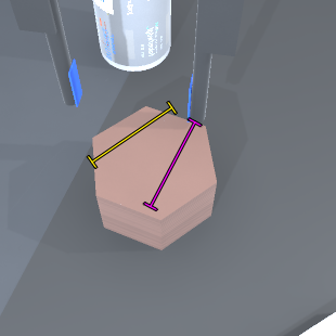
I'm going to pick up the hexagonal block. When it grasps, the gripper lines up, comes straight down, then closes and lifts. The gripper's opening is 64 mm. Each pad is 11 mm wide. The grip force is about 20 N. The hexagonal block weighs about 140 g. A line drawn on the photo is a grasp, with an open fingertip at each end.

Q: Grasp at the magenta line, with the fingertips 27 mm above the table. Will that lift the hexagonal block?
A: No
